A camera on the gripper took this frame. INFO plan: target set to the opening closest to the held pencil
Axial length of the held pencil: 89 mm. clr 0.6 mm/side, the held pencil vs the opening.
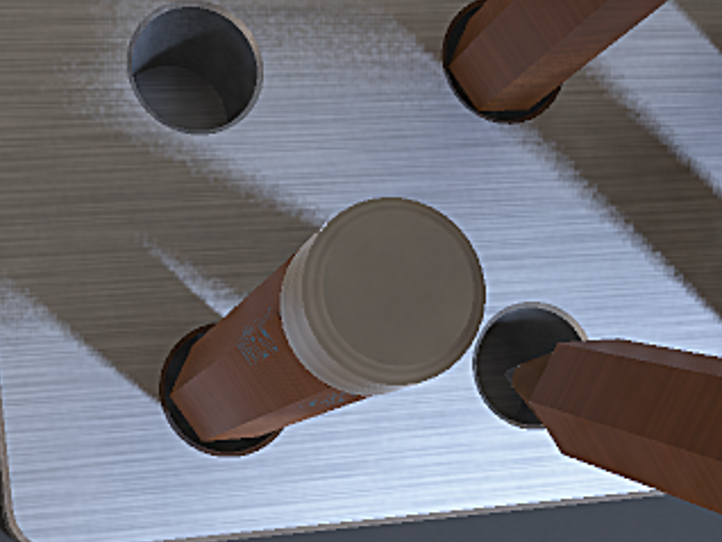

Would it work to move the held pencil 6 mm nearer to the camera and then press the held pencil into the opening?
Not yet. That move goes the wrong way. Tilt the held pencil's rear end 11° toward the top of the picture, pivoting on its leading end. Shift the held pencil 6 mm further from the camera. Then push it straight in.
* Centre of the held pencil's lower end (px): x=510, y=374
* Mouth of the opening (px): x=534, y=365
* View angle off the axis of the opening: 19°
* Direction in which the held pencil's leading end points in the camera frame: [-0.32, -0.16, 0.93]
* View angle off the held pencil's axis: 20°
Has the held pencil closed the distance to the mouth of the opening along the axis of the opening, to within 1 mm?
No
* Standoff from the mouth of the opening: 10 mm
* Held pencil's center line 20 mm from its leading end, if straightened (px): x=584, y=352
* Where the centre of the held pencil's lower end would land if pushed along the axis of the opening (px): x=481, y=383
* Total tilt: 11°
